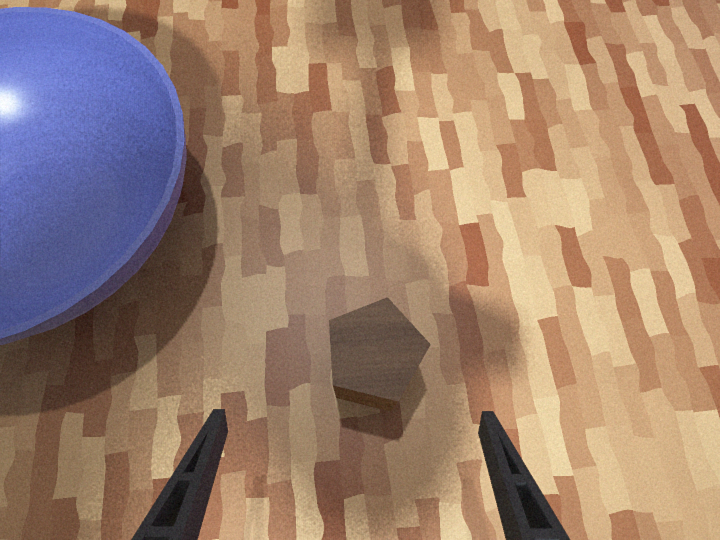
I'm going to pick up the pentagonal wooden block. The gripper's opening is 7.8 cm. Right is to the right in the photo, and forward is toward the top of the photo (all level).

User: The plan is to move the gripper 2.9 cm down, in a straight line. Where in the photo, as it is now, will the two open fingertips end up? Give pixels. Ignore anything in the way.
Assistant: [245, 426] and [460, 428]

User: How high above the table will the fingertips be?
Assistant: 2.9 cm

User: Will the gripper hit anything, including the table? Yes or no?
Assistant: No

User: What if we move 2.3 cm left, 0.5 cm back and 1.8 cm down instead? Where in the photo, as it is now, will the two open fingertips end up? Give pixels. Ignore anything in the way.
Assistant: [168, 438] and [399, 440]

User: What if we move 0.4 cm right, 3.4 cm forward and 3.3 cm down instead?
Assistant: [264, 337] and [461, 339]

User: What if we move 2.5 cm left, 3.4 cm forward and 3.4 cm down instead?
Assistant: [193, 336] and [390, 338]
